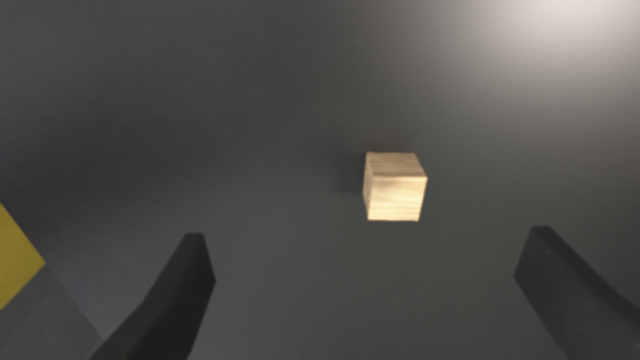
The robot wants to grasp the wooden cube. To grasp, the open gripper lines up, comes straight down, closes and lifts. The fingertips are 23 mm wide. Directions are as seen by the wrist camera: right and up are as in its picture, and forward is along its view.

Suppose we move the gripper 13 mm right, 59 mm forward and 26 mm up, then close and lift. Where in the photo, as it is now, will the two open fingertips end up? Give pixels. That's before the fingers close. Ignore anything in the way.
[274, 180] and [477, 176]

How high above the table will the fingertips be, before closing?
12 mm

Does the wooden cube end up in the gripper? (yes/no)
yes

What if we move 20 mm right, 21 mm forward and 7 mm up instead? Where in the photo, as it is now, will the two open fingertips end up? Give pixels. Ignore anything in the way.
[278, 230] and [541, 225]

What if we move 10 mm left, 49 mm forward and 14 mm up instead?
[222, 205] and [438, 201]

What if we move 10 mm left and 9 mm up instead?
[182, 233] and [492, 227]

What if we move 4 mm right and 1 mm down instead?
[223, 262] and [534, 256]

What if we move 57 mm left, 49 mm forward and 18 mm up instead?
[125, 198] and [339, 193]

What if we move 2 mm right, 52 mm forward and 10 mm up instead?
[249, 214] and [461, 210]

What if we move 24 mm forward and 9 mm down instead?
[229, 266] and [485, 262]
